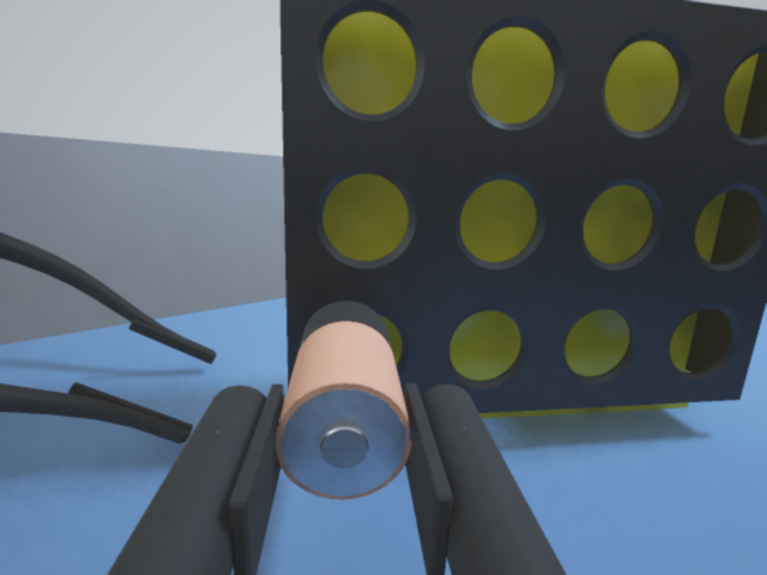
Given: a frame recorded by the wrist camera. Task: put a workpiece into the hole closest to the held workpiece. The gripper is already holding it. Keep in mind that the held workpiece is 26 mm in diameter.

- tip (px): (346, 340)
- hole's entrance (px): (363, 351)
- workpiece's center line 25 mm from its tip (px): (345, 380)
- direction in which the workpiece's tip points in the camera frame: [-0.08, -0.27, 0.96]
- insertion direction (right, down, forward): [-0.15, -0.24, 0.96]
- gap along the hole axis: 6.5 mm
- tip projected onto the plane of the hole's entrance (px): (344, 333)
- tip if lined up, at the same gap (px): (365, 359)
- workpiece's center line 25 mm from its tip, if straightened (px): (352, 378)
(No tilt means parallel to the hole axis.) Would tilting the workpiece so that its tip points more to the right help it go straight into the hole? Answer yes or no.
no
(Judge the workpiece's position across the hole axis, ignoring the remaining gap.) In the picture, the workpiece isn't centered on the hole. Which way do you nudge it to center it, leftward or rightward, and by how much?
Rightward, 4.6 mm
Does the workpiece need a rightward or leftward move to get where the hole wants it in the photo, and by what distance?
Rightward, 4.6 mm
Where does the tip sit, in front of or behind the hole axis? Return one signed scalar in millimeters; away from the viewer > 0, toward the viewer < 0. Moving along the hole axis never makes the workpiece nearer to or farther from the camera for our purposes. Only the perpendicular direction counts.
-7.7
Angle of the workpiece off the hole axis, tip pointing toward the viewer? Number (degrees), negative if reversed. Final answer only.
+1
